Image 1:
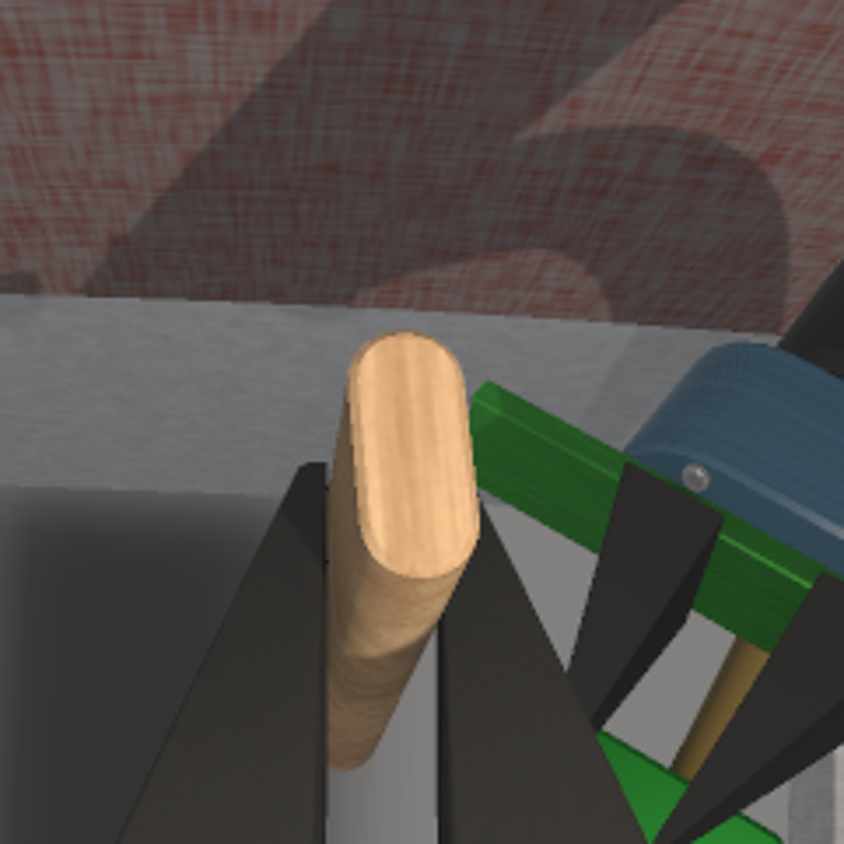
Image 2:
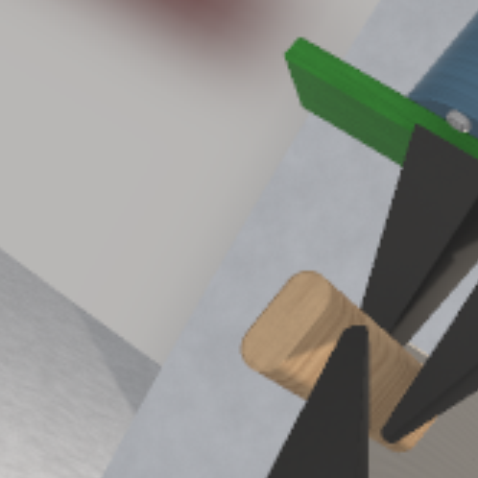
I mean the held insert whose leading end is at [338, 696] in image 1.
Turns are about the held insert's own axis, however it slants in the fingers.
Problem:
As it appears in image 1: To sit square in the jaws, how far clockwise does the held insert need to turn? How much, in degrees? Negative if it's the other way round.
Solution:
5
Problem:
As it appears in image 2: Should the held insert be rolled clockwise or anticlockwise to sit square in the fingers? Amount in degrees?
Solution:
Anticlockwise, 5°
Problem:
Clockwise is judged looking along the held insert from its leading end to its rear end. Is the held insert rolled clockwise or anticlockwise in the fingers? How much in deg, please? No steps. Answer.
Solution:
Clockwise, 5°
